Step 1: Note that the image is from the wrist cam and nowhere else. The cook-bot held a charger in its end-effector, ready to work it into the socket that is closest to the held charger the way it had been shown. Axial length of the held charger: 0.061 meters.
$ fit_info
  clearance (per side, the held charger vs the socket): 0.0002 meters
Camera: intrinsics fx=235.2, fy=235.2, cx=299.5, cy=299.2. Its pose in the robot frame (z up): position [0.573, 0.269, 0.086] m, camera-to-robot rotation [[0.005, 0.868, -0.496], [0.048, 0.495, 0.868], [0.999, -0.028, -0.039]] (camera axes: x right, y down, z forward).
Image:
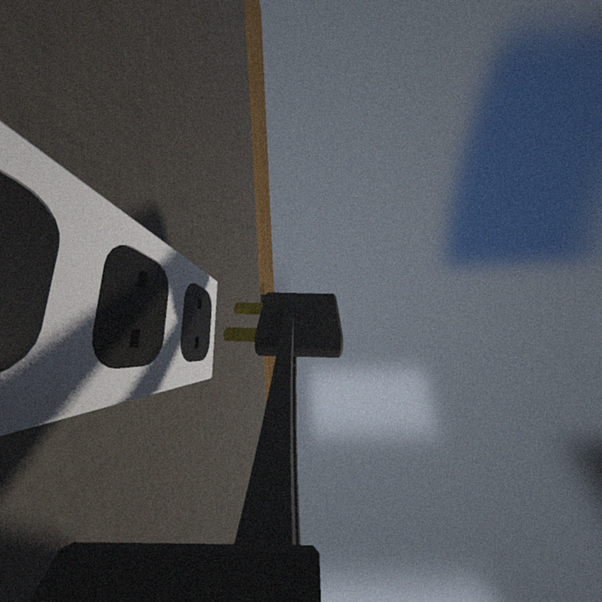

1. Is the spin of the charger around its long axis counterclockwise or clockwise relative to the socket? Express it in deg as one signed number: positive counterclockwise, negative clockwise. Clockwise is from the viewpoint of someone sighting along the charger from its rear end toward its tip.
-41
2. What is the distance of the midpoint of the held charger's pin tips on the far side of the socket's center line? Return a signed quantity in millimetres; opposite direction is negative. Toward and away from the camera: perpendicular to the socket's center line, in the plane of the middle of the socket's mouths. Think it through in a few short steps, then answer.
Tip at x=230, y=320, socket at x=198, y=322
Gap along the axis ≈ 18.1 mm
Pushed straight in, it lands at x=199, y=320
Its miss has a component of 0.6 px away from the camera
Scale that way ≈ 0.83 px/mm
Offset = 0.6 / 0.83 = 0.7 mm
So: +0.7
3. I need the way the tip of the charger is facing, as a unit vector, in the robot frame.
[-0.03, -0.05, -1.00]
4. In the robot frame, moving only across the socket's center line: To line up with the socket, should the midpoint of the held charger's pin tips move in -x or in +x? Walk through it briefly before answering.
Move down in the image ≈ 1.0 mm, along [0.91, 0.42, 0.00]
Move away from the camera ≈ -0.8 mm, along [-0.42, 0.91, 0.00]
x: 1.0 × 0.91 + -0.8 × -0.42 = 1.2 mm
So: +x
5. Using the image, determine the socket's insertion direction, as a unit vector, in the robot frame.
[0.00, 0.00, -1.00]
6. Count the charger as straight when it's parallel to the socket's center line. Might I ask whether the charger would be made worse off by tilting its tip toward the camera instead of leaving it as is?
Yes
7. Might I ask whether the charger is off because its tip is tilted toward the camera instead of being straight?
Yes
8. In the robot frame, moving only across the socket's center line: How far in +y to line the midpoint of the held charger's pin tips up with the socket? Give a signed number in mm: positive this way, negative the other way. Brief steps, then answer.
Move down in the image ≈ 1.0 mm, along [0.91, 0.42, 0.00]
Move away from the camera ≈ -0.8 mm, along [-0.42, 0.91, 0.00]
y: 1.0 × 0.42 + -0.8 × 0.91 = -0.3 mm
So: -0.3
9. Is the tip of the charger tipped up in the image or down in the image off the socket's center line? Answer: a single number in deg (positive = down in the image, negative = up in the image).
-3
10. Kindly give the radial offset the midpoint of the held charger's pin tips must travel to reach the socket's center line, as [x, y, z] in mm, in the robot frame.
[1.3, -0.3, 0.0]
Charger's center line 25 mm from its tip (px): x=274, y=321
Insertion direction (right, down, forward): [-1.00, 0.03, 0.04]
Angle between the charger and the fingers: 89°
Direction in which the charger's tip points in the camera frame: [-1.00, -0.02, 0.01]
